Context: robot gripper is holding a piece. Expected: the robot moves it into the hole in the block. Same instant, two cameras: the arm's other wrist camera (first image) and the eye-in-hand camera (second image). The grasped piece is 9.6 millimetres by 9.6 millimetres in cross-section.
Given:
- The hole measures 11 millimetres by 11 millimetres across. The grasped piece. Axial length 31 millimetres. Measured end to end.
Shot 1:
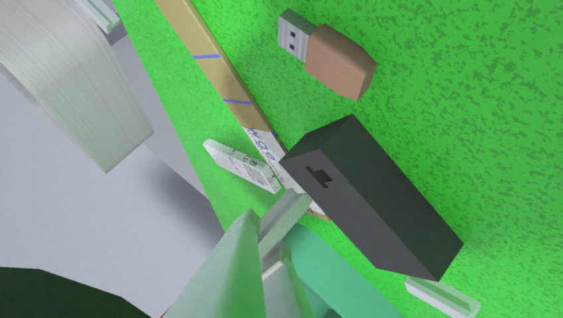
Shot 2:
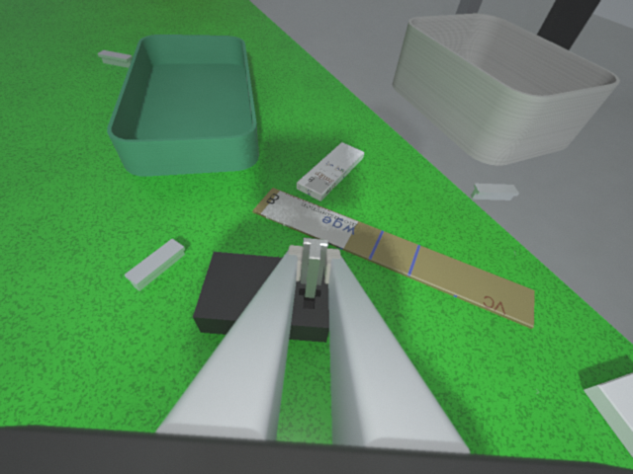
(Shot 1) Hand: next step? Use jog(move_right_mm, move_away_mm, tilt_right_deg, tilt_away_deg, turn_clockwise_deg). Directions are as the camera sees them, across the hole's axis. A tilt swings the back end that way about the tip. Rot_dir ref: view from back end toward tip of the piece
jog(-0.2, 0.2, 0, 0, 0)
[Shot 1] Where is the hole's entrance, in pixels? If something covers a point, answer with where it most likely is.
(321, 176)
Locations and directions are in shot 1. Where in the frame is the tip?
(303, 196)
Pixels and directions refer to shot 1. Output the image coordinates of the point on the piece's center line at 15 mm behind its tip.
(274, 228)
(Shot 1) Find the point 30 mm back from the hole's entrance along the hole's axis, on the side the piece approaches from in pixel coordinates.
(264, 238)
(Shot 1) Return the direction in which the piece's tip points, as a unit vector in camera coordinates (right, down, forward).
[0.65, -0.68, 0.34]
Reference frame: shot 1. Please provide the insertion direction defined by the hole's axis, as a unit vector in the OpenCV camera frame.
[0.65, -0.68, 0.34]
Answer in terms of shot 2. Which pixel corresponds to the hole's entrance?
(309, 298)
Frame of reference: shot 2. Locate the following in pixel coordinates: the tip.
(310, 288)
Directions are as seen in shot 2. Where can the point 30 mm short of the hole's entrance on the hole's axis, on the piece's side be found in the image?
(313, 264)
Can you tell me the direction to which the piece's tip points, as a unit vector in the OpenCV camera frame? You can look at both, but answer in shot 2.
[-0.08, 0.62, 0.78]
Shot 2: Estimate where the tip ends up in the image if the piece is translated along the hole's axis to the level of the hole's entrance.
(309, 299)
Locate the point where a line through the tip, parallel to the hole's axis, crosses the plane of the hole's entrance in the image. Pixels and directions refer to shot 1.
(321, 176)
